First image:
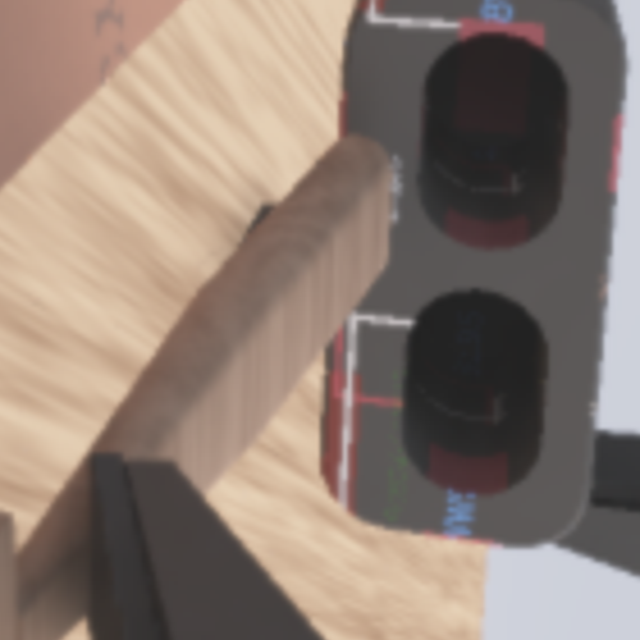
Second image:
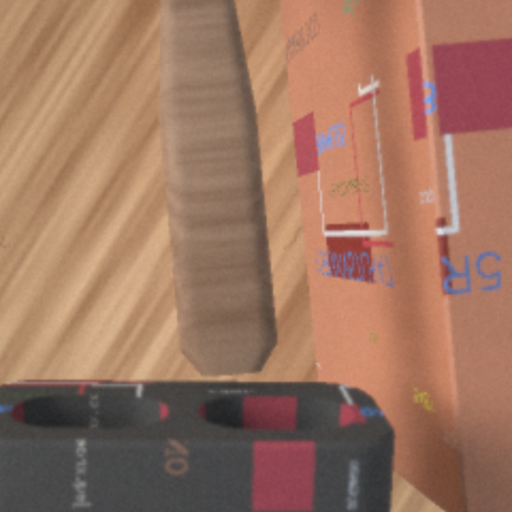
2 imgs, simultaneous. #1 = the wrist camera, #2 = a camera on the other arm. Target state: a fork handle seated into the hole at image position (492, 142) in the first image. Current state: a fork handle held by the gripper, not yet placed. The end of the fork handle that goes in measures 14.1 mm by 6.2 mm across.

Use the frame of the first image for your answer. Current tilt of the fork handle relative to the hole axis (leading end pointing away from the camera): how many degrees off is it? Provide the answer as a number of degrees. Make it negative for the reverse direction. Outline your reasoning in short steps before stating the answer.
Leading end at [369, 191]
50 mm back along its center line: [163, 444]
If it were straight, that would be at [321, 407]
The difference has a component of 74.2 px further from the camera
At about 13.23 px/mm, that's 74.2 / 13.23 = 5.6 mm
Its rear end leans asin(5.6 / 50) = 6° that way, so its leading end points nearer to the camera
Answer: -6
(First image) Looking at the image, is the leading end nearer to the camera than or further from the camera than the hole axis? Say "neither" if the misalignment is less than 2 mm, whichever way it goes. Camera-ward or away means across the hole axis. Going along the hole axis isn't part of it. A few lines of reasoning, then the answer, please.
The first image: leading end at [369, 191], hole at [492, 142]
The second image: leading end at [231, 373], hole at [275, 412]
Let g be the gap along the axis, d the offset away from the first image's camera, and s the offset to the right in the first image
s ≈ -10.3 mm
In the first image it looks 5.1 mm out along the axis: 0.27 g + 0.96 d + 0.1 s = 5.1
In the second image it looks 5.2 mm out along the axis: 0.94 g - 0.02 d - 0.33 s = 5.2
Solving: g = 2.0 mm, d = 5.8 mm
Answer: further
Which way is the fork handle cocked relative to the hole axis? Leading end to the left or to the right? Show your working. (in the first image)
Leading end at [369, 191]
50 mm back along its center line: [163, 444]
If it were straight, that would be at [321, 407]
The difference has a component of 155.1 px to the left
At about 14.5 px/mm, that's 155.1 / 14.5 = 10.7 mm
Its rear end leans asin(10.7 / 50) = 12° that way, so its leading end points to the right
Answer: right
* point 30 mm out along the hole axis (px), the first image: [489, 247]
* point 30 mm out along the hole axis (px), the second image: [283, 186]
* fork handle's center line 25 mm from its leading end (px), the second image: [215, 201]
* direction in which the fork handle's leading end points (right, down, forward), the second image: [0.09, 1.00, -0.03]
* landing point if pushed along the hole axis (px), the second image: [231, 386]
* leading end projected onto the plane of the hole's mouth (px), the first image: [370, 185]
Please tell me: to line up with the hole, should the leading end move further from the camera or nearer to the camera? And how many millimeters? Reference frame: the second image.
10.1 mm nearer
